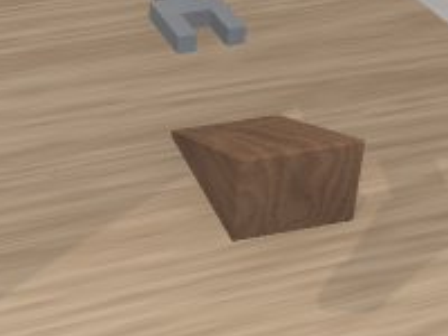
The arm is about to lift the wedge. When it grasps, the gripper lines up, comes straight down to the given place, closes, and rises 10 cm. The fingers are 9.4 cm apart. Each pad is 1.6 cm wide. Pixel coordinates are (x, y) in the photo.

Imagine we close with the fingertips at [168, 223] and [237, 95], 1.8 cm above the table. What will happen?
It slips out of the fingers as they lift.
